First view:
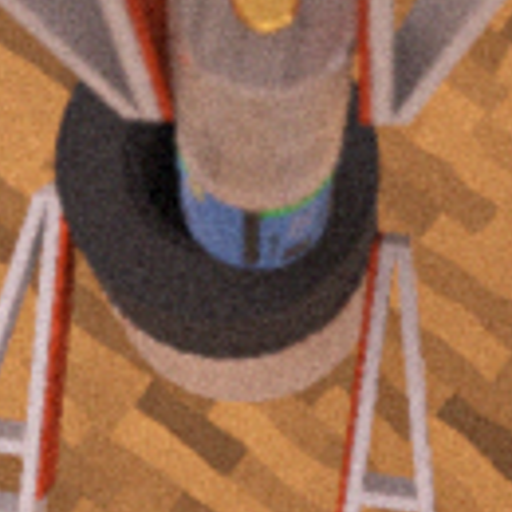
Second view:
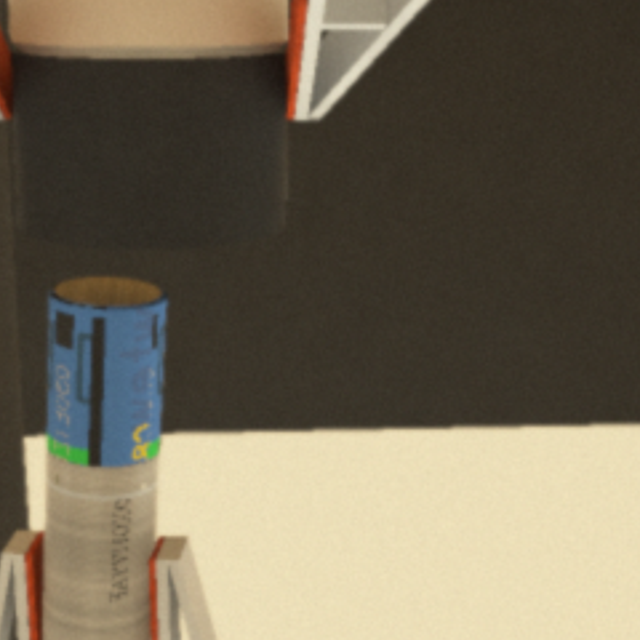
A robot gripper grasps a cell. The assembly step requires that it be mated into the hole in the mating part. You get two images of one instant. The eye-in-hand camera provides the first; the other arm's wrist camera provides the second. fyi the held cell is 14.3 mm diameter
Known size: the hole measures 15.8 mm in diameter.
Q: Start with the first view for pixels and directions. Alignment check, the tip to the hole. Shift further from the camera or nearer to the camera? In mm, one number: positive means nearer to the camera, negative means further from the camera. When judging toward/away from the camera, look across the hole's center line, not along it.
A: -6.5
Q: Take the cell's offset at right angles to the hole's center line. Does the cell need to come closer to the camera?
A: No.
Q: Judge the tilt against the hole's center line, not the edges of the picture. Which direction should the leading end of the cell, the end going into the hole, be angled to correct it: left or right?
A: right
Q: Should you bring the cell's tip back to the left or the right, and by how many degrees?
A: The right, 4°
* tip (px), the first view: (256, 198)
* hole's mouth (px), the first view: (217, 161)
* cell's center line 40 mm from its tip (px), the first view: (263, 50)
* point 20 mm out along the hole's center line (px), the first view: (201, 100)
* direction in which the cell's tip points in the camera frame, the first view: [-0.08, 0.16, 0.98]
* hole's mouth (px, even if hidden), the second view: (152, 223)
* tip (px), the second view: (108, 290)
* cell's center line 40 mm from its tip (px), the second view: (98, 588)
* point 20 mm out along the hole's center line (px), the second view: (155, 379)
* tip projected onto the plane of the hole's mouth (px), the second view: (107, 231)
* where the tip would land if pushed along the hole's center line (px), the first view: (260, 217)
